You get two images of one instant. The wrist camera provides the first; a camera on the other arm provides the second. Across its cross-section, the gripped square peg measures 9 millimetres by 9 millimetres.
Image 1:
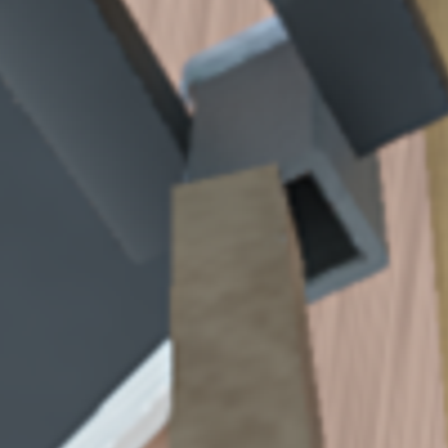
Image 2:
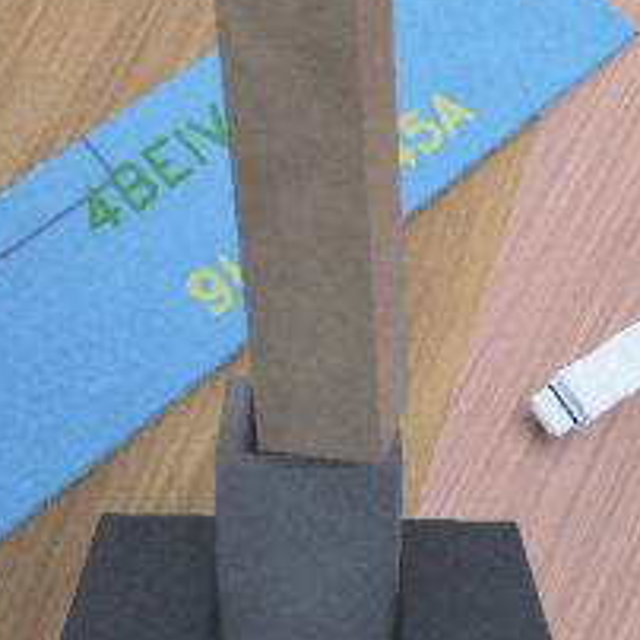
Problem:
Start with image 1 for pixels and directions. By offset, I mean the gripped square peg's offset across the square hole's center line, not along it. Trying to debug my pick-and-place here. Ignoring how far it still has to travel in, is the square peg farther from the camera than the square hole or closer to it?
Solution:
Closer

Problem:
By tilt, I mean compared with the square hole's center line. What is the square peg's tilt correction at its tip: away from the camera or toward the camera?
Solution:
The tip needs 5° toward the camera.

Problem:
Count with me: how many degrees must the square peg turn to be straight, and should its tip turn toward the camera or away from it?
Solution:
5 degrees, toward the camera.

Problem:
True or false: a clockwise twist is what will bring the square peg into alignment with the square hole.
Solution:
False

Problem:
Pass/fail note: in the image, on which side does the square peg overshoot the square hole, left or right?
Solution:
Left

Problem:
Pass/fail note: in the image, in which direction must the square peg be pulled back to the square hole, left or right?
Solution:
Right

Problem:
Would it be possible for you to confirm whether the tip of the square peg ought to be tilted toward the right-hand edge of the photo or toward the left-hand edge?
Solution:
It ought to be tilted toward the right-hand edge.

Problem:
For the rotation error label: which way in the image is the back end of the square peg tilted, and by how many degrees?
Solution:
Right, 3°
